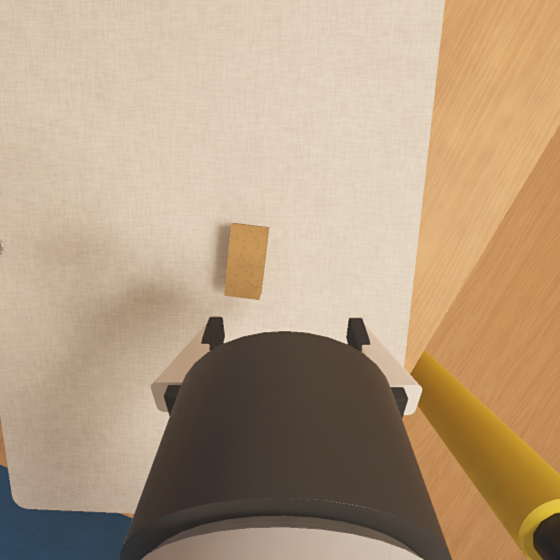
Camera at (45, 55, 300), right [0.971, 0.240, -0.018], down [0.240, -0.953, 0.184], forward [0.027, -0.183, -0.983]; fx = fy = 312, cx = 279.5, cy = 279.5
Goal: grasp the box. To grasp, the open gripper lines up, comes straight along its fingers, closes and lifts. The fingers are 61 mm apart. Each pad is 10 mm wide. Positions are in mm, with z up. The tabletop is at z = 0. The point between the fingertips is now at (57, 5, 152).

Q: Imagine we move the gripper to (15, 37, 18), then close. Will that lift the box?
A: Yes

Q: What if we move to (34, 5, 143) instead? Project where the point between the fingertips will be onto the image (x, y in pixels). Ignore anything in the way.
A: (242, 311)

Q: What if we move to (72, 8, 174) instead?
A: (321, 346)
